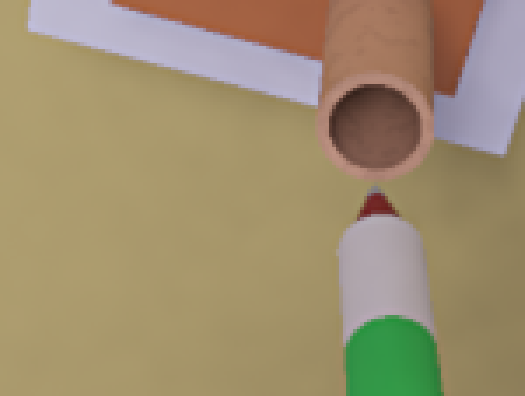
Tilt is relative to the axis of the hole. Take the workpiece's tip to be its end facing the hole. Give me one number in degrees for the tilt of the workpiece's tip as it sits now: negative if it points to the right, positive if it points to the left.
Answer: +4°

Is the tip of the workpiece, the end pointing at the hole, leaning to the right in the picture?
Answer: No

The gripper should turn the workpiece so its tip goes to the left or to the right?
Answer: So the tip goes to the right.

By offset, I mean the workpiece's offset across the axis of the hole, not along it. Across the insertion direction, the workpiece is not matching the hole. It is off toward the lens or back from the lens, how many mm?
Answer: Back from the lens, 1.1 mm.

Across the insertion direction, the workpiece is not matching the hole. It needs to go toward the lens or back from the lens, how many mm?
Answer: Toward the lens, 1.1 mm.

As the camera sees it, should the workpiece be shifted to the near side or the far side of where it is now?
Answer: the near side
